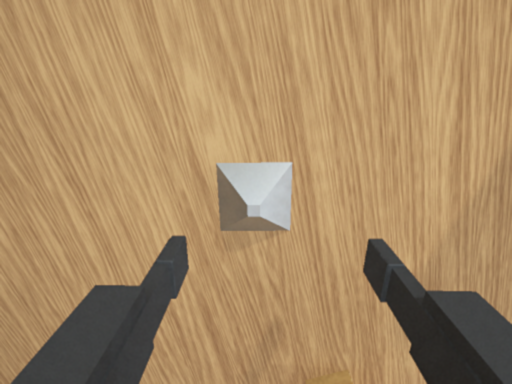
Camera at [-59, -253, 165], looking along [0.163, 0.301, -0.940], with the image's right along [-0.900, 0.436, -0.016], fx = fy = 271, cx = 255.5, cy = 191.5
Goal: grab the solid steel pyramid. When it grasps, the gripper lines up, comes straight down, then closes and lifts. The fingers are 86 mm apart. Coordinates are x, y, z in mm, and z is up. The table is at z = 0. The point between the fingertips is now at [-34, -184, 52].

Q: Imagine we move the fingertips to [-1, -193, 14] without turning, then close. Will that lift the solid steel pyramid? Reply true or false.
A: false

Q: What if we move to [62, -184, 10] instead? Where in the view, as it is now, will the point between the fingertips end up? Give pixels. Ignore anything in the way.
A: [145, 272]

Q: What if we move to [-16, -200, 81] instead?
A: [218, 281]

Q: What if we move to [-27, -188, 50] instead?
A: [258, 250]

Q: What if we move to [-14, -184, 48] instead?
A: [239, 264]
